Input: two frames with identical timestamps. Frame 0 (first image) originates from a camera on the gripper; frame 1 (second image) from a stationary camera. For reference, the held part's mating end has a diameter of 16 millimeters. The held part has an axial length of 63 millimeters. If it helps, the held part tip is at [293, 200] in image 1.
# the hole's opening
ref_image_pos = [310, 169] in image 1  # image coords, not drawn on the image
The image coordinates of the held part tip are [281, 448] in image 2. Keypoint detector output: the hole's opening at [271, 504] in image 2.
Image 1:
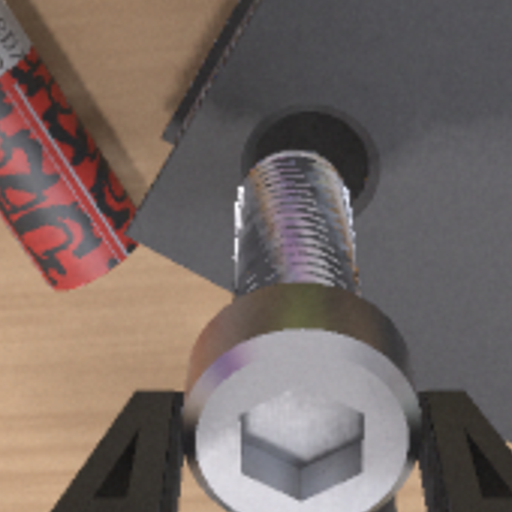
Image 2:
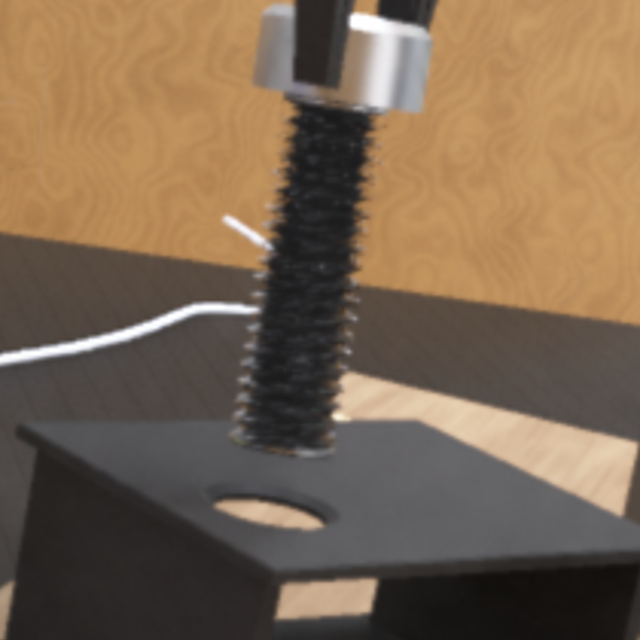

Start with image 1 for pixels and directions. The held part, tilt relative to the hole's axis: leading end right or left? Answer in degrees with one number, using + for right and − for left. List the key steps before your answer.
Leading end at [293, 200]
50 mm back along its center line: [299, 378]
If it were straight, that would be at [256, 405]
The difference has a component of 38.2 px right
At about 9.03 px/mm, that's 38.2 / 9.03 = 4.2 mm
Its rear end leans asin(4.2 / 50) = 5° that way, so its leading end points left
Answer: -5
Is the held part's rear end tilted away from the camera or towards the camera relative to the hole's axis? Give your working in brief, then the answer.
If it were straight, the held part would be seen about 27° from end-on
It's seen about 23° from end-on
Its rear end leans 27 - 23 = 4° towards the camera, so its leading end points away from the camera
Answer: towards
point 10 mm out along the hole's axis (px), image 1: [305, 200]
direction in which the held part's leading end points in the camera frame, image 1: [0.00, -0.51, 0.86]
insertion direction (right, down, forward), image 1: [0.10, -0.57, 0.81]
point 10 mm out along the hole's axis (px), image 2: [284, 440]
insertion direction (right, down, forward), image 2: [-0.20, 0.95, 0.22]
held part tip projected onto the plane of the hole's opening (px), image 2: [270, 508]
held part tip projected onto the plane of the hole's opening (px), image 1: [298, 171]
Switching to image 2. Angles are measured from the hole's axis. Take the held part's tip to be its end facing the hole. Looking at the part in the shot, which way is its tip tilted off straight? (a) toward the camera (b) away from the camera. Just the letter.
a
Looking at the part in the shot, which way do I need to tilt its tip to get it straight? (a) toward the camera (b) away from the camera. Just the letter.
b
